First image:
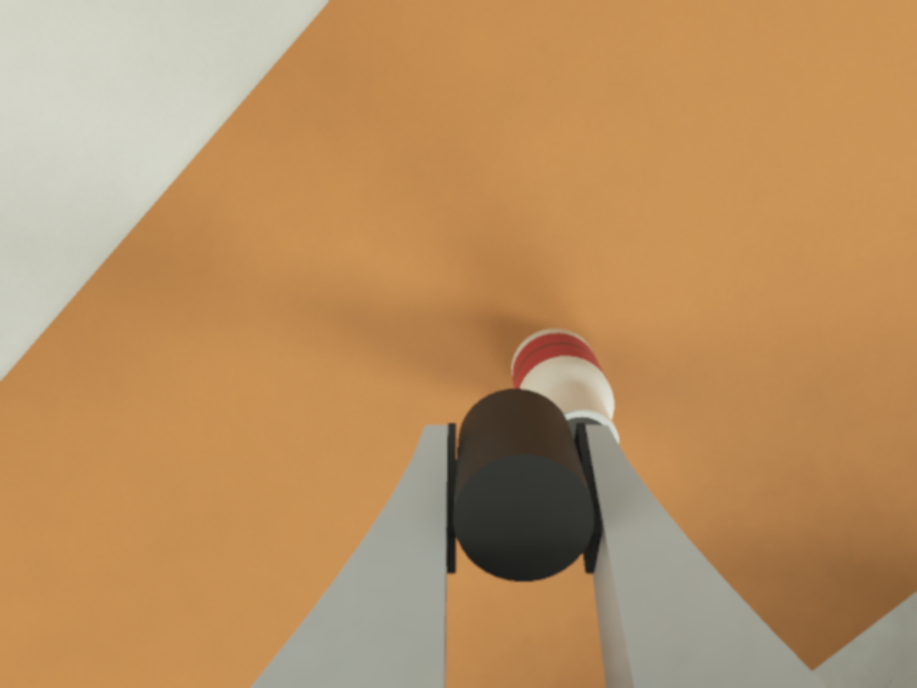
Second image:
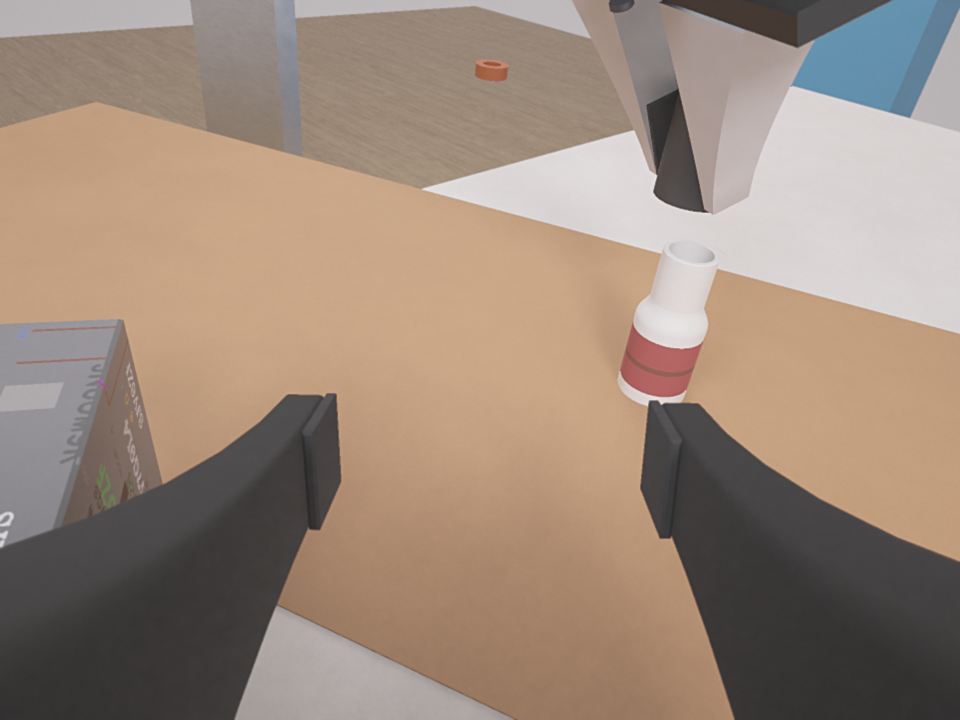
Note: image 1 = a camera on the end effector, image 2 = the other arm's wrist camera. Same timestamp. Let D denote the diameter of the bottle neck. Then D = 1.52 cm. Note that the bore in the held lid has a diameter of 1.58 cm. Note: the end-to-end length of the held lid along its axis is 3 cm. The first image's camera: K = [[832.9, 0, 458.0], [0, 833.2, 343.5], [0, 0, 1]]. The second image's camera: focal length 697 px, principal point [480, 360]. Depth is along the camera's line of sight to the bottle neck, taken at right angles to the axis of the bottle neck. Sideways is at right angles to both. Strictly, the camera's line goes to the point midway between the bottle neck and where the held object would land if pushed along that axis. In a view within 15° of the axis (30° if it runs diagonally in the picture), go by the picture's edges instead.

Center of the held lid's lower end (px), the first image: [514, 441]
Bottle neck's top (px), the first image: [579, 446]
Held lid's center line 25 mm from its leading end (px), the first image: [521, 504]
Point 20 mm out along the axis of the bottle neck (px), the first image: [596, 495]
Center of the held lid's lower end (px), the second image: [688, 198]
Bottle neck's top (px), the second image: [691, 252]
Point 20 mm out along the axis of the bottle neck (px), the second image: [713, 181]
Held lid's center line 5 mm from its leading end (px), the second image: [694, 181]
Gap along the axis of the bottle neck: 9 mm
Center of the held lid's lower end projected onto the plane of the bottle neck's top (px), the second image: [680, 229]
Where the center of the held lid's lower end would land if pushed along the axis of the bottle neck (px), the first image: [511, 421]

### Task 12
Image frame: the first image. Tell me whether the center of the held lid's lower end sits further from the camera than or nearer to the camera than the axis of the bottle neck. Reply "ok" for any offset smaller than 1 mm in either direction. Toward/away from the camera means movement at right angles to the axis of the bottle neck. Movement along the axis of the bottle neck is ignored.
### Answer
Nearer

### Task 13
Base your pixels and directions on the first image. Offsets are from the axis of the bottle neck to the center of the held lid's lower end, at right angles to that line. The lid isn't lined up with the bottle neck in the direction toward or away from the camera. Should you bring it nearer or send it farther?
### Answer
Farther

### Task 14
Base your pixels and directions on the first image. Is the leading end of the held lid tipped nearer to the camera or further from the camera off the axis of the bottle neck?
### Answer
Further
